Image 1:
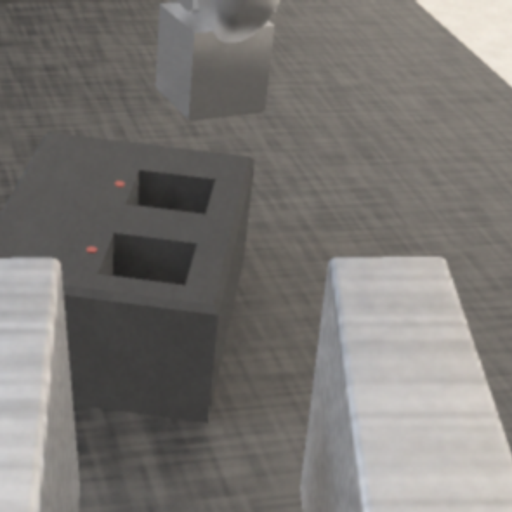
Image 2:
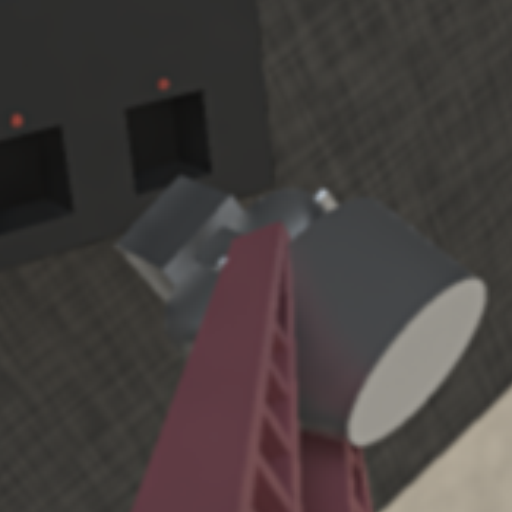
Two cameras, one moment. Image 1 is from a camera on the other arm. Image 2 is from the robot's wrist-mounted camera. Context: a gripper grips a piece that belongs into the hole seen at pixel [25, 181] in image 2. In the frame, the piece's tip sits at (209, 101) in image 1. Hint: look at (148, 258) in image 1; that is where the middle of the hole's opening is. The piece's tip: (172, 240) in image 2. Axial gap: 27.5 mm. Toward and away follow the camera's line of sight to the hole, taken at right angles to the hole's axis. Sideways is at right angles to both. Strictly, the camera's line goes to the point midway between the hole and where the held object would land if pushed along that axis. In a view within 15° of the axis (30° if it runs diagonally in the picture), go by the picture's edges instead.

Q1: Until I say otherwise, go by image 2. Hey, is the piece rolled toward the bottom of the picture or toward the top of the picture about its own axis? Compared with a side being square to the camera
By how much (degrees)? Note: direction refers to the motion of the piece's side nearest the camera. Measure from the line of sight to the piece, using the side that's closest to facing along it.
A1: 20° up
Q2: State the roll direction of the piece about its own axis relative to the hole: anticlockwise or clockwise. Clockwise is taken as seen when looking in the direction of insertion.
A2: Anticlockwise
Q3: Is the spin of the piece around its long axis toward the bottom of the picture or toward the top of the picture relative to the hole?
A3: Down
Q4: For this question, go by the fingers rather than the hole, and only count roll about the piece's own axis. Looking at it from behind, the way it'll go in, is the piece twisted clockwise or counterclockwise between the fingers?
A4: counterclockwise
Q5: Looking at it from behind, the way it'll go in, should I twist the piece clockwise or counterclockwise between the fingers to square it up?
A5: clockwise
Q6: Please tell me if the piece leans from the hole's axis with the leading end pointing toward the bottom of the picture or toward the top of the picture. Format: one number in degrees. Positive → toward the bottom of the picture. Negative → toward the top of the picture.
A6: 0
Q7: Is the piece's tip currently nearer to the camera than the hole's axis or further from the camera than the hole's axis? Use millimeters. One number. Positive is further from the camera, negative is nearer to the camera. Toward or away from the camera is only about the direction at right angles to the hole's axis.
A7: +15.9
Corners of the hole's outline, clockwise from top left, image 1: (113, 232), (197, 243), (185, 285), (97, 274)
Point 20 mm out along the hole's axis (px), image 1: (153, 163)
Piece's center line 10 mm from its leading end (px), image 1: (213, 49)
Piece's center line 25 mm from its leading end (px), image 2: (254, 280)
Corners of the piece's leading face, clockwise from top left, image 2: (177, 177), (226, 237), (167, 301), (116, 243)
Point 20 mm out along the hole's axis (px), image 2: (72, 205)
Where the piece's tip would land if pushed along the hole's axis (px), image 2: (100, 204)
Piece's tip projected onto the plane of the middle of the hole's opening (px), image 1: (198, 230)
